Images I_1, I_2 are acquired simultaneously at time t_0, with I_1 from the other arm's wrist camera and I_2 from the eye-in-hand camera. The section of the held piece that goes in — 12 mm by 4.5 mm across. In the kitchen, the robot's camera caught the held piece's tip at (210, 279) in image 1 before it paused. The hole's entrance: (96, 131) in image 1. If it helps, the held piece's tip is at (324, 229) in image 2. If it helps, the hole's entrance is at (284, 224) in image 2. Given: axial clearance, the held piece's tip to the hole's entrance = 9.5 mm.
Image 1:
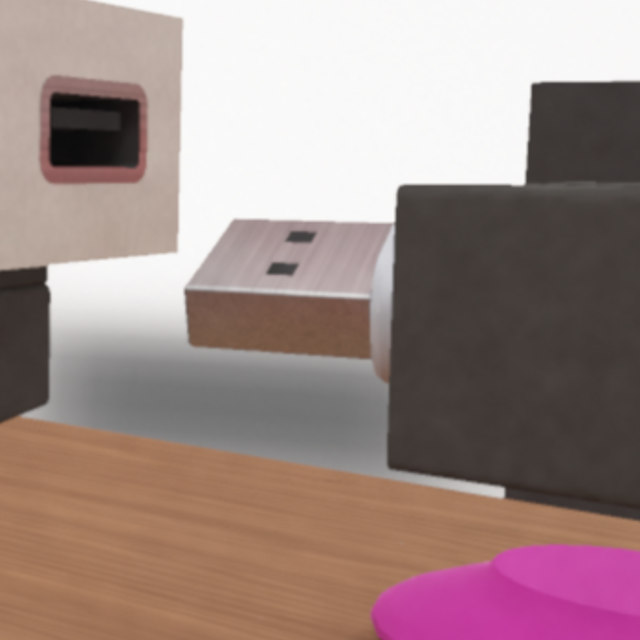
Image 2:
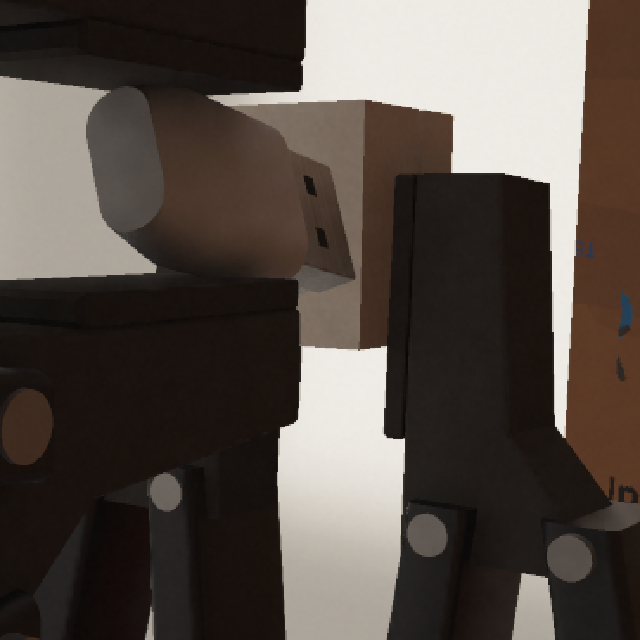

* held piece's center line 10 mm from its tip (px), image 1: (360, 286)
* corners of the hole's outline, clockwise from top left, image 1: (49, 91), (140, 99), (138, 168), (47, 167)
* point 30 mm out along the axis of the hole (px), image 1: (531, 129)
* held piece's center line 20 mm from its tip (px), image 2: (213, 190)
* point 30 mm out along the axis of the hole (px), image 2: (115, 223)
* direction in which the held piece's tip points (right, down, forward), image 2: [0.57, 0.13, 0.81]
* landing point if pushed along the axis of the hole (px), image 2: (368, 229)
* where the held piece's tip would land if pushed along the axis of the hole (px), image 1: (91, 271)
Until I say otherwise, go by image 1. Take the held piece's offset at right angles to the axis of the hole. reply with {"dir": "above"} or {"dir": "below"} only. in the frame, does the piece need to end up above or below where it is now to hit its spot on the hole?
{"dir": "above"}
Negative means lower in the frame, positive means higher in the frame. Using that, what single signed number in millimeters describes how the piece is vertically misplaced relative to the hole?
-10.2 mm
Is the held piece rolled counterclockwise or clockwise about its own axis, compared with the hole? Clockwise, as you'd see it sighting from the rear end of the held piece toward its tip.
counterclockwise
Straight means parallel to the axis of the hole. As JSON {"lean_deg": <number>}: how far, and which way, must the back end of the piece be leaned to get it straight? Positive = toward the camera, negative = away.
{"lean_deg": 10}
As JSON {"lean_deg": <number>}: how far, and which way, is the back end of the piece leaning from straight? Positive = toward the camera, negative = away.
{"lean_deg": -10}
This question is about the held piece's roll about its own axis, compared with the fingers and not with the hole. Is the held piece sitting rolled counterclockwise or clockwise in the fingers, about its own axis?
counterclockwise
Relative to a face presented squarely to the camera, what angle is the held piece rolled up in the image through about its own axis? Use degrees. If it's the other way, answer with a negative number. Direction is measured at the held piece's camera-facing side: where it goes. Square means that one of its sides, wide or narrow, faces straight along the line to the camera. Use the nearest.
-25
